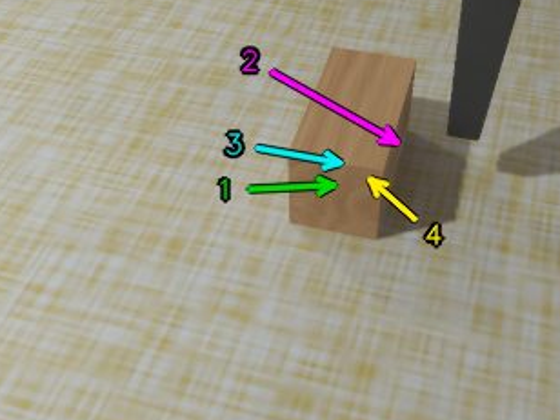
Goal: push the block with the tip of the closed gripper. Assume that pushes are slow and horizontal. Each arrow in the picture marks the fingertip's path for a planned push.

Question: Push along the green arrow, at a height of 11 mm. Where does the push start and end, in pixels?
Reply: From (250, 189) to (333, 185)

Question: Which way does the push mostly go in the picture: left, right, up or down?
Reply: right

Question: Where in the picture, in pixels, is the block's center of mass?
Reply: (353, 140)

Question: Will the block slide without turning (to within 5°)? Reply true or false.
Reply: false
